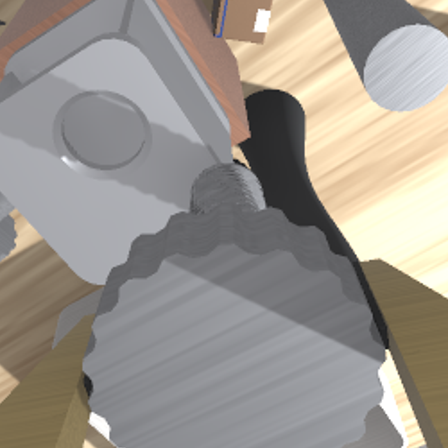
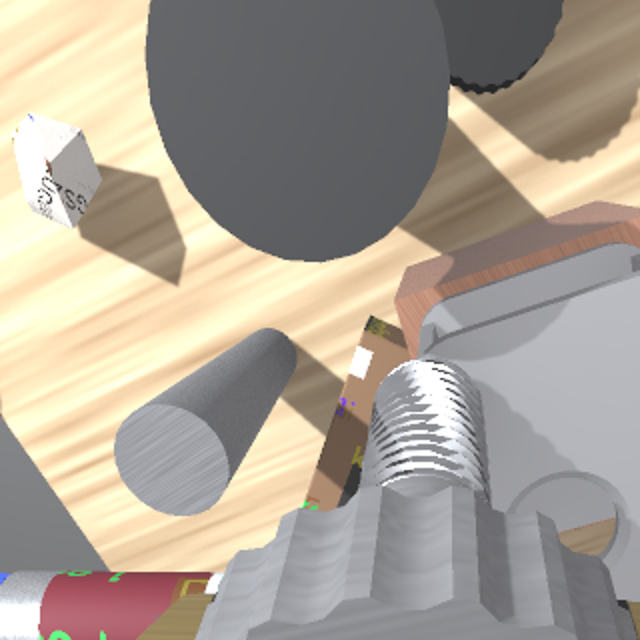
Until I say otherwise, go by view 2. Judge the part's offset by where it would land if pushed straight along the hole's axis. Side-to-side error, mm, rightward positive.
-20.5 mm
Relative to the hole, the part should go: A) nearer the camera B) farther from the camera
B
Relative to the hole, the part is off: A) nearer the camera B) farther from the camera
A
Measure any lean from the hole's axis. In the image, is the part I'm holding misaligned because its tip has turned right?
Yes
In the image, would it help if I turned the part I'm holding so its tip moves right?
No
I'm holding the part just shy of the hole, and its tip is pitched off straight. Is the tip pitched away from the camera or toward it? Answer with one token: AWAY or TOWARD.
TOWARD
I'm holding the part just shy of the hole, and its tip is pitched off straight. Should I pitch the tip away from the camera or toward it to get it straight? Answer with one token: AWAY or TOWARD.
AWAY
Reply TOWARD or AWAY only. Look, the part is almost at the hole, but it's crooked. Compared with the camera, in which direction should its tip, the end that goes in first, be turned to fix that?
AWAY
